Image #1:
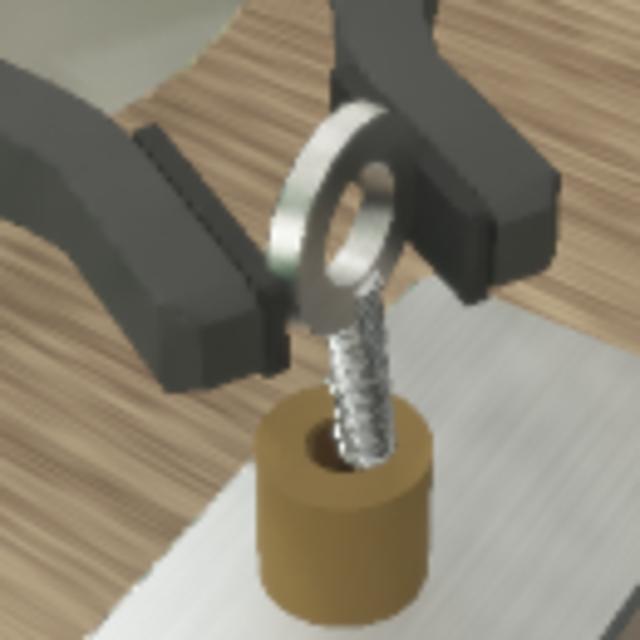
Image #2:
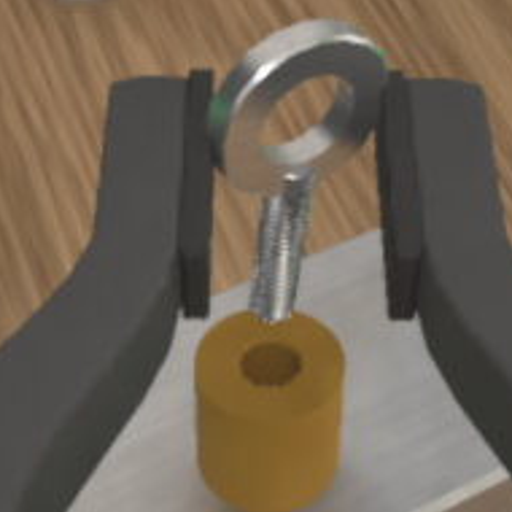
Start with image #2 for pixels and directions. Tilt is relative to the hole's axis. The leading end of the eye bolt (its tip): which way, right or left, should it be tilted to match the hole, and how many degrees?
Right, 5°

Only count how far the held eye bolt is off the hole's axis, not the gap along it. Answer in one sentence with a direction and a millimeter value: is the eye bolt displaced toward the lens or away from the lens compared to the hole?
It is displaced 4 mm away from the lens.
